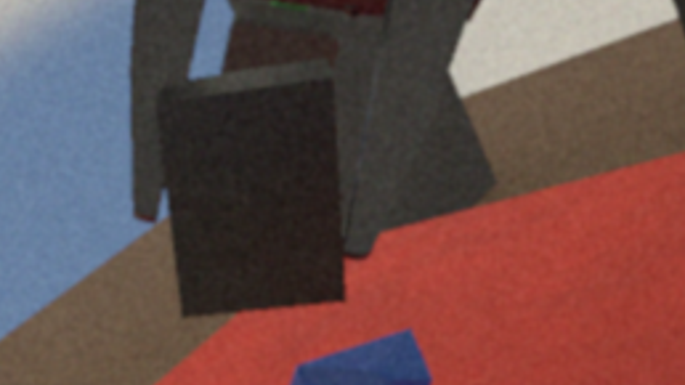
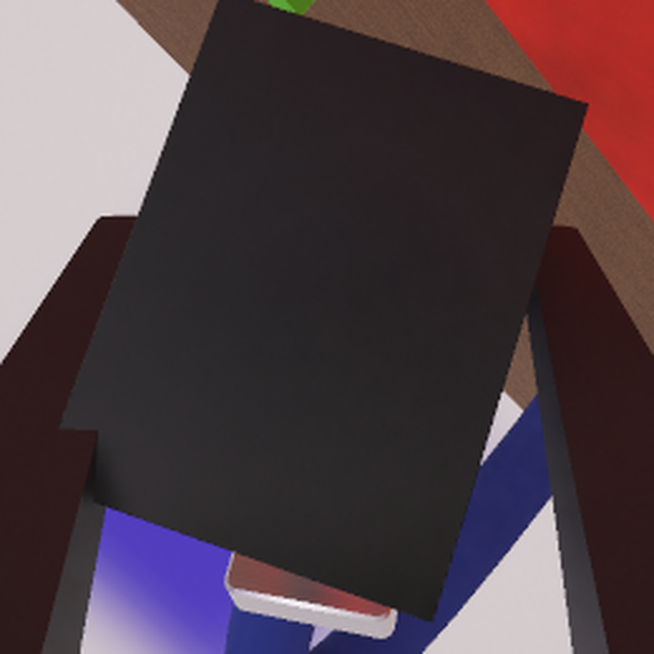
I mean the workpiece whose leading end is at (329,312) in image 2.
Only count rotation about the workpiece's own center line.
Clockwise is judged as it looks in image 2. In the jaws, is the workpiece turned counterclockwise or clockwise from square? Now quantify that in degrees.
Clockwise, 17 degrees
